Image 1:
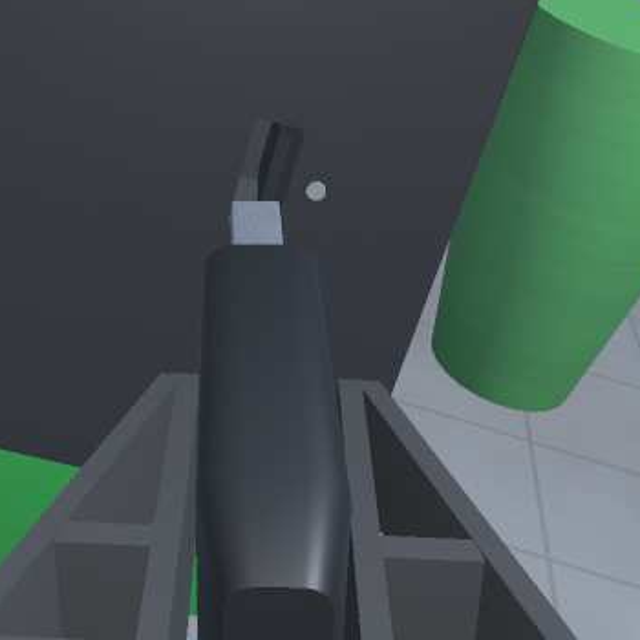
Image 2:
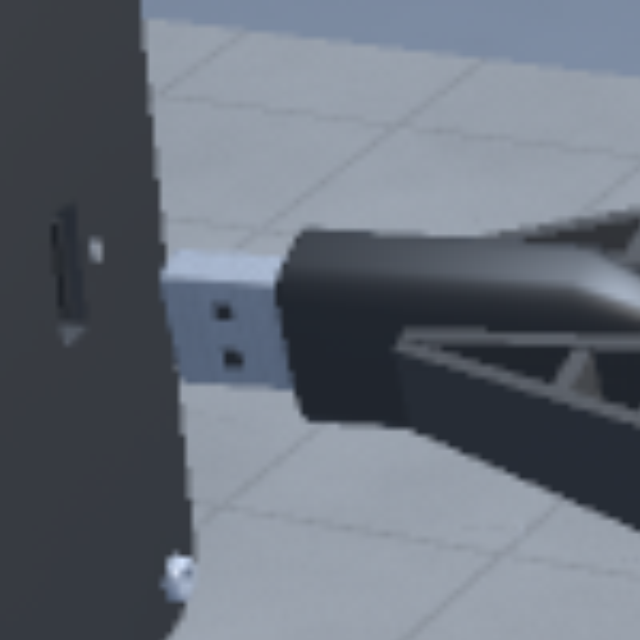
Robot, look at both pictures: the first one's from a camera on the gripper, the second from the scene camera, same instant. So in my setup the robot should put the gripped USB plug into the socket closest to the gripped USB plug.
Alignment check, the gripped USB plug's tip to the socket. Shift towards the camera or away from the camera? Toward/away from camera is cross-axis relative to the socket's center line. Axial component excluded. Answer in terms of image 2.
Towards
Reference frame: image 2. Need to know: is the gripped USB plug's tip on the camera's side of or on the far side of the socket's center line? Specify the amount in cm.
0.1 cm to the far side
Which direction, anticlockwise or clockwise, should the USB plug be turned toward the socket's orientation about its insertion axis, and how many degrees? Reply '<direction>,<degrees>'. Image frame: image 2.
clockwise,14
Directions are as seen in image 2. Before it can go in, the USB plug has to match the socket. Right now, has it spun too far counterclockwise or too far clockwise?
counterclockwise
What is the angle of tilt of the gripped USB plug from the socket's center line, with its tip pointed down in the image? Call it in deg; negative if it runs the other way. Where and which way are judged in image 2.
1
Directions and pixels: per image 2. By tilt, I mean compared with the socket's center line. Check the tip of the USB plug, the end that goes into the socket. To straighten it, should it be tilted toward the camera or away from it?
Away from it
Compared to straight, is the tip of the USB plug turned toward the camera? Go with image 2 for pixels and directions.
Yes
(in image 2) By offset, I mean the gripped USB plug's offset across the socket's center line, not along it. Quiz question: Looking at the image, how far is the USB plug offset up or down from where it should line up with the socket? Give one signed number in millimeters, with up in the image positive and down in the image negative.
-3 mm
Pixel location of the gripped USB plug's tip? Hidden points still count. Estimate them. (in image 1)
(254,254)
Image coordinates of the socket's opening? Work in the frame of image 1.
(265,178)
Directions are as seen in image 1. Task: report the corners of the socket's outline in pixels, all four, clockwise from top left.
(256,117), (305,129), (274,235), (226,224)
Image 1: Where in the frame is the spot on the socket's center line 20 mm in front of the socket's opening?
(262,280)
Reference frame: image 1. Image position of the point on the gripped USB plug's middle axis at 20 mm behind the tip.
(261,386)
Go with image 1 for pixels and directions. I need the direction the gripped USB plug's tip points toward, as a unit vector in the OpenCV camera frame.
[0.02, -0.41, 0.91]
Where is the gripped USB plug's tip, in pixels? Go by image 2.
(176,315)
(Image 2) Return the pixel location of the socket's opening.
(69,274)
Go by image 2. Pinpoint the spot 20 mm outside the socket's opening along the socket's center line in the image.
(271,292)
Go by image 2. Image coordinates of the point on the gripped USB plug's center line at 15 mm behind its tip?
(333,326)
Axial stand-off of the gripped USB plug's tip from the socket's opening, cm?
1.0 cm
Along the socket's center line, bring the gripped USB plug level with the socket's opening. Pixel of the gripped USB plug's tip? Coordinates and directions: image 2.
(71,306)
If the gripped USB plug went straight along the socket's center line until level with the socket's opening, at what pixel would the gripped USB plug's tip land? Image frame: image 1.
(256,203)
